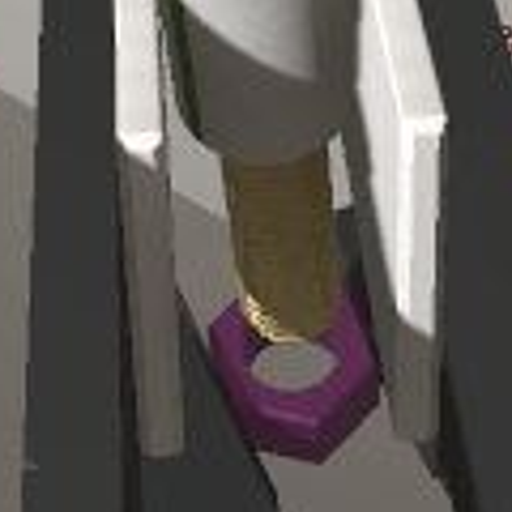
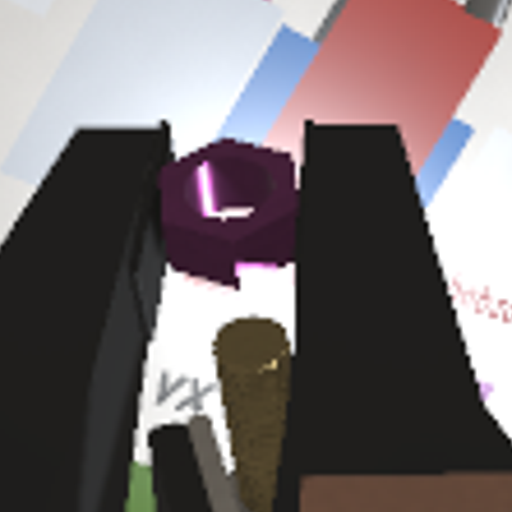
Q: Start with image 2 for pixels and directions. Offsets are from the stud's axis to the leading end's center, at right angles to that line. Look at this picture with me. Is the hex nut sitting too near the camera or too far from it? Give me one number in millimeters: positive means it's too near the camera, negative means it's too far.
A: -2.2 mm

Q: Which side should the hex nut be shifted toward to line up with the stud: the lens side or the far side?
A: the lens side

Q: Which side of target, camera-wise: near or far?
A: Far.
